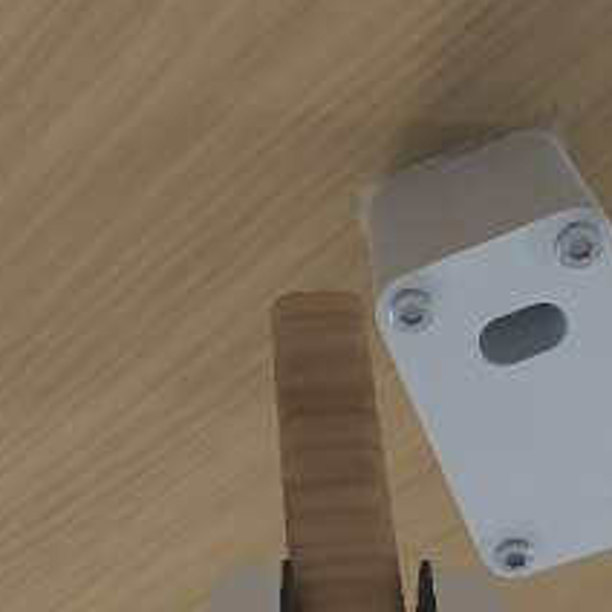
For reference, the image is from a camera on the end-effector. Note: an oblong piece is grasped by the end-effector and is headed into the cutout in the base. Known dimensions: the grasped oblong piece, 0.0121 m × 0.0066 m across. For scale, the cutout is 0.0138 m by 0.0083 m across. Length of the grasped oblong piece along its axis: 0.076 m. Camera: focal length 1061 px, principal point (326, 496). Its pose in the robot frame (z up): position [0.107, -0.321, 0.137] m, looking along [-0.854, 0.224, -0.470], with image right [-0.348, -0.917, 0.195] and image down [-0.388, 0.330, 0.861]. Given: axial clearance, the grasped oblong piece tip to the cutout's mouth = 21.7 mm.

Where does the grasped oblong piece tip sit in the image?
(317, 307)

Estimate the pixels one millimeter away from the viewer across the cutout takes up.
5.9

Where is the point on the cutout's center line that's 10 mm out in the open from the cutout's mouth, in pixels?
(533, 364)

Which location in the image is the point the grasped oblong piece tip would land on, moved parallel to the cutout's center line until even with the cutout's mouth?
(318, 246)

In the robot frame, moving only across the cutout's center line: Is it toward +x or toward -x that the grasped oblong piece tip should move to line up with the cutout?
-x

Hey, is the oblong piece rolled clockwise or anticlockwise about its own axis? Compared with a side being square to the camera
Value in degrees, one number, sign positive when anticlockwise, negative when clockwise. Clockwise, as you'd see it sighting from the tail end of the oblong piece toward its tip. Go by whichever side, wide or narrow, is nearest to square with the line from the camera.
-4

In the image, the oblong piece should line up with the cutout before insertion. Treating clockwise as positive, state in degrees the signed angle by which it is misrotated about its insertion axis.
+23°

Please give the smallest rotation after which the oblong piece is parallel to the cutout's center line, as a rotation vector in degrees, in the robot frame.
[4, 23, -2]

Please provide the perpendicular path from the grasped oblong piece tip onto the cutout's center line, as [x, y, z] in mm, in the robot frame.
[-21.8, -22.9, 12.5]

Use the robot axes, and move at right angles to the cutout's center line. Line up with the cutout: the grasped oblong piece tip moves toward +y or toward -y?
-y

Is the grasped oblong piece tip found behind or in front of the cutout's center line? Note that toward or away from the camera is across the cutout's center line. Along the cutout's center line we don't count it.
In front

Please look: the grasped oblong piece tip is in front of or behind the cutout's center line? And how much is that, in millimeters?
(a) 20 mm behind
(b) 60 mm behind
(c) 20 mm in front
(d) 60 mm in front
c

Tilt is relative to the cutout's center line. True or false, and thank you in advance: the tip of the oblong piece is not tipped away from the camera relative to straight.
True

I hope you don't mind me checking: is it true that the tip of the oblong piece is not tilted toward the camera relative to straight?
No
